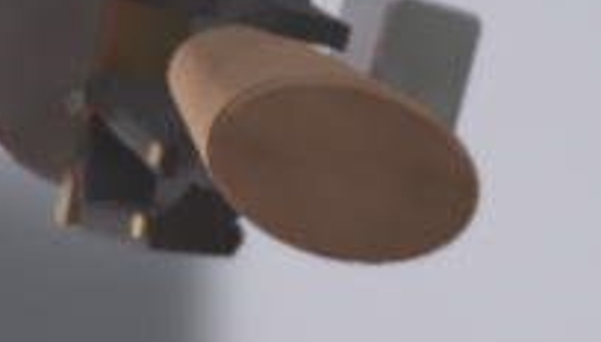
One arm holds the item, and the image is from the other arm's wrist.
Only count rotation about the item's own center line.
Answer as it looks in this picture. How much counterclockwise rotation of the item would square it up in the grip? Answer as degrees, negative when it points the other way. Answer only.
+3
